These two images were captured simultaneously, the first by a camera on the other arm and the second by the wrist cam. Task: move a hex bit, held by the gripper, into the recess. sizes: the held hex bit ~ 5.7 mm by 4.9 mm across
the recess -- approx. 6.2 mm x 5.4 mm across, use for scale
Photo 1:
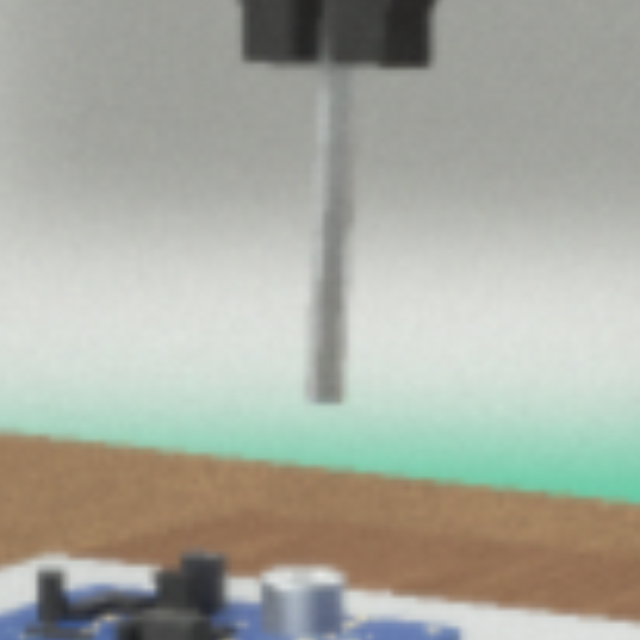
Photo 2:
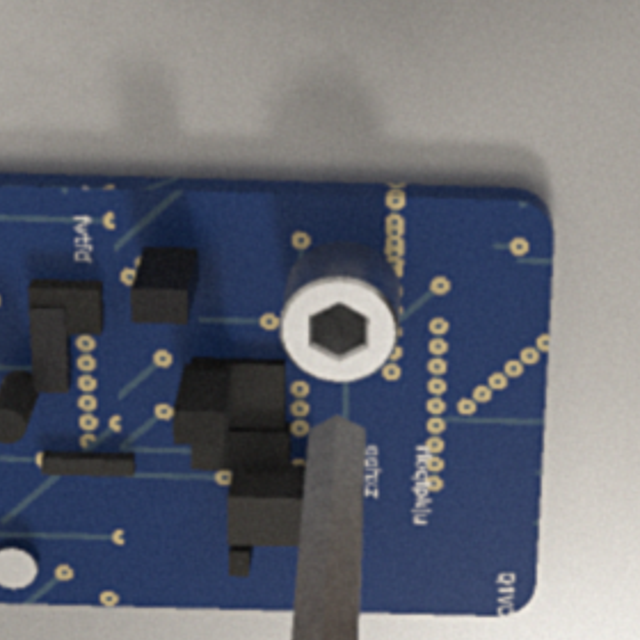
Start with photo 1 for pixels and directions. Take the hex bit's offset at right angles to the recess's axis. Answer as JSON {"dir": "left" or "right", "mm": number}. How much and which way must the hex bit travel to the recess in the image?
{"dir": "left", "mm": 3.1}

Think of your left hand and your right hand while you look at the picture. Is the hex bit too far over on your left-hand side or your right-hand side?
It's too far over on the right-hand side.

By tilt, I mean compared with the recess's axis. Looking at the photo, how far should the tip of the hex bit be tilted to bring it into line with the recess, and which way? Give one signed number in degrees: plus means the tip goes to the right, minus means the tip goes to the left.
2°

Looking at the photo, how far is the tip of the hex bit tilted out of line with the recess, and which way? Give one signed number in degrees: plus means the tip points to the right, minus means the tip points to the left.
-2°

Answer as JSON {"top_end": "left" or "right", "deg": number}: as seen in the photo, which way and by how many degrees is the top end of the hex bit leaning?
{"top_end": "right", "deg": 2}

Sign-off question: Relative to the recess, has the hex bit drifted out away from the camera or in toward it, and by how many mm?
Out away from the camera, 3.0 mm

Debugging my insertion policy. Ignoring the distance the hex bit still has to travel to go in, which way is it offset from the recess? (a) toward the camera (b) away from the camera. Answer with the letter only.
b
